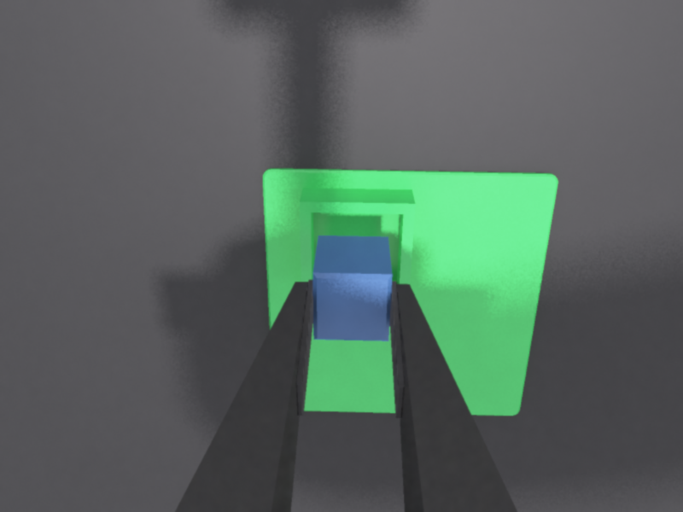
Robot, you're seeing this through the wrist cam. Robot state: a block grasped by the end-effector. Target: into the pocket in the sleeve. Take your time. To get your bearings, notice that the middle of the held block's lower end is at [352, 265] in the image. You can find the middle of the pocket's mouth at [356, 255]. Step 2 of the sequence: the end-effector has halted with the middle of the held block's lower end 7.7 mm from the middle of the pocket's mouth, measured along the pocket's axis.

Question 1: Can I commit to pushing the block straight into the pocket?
Yes. It's lined up and straight, so push it straight in.
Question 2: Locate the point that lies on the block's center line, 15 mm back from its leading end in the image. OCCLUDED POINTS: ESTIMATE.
[352, 292]
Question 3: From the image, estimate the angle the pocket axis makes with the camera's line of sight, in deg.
25
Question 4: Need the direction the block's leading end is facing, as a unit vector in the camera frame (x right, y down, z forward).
[0.03, -0.43, 0.90]
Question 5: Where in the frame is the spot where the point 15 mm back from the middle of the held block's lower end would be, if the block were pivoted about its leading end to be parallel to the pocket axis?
[352, 292]
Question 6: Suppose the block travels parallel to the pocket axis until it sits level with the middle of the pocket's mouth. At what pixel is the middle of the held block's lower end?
[352, 253]
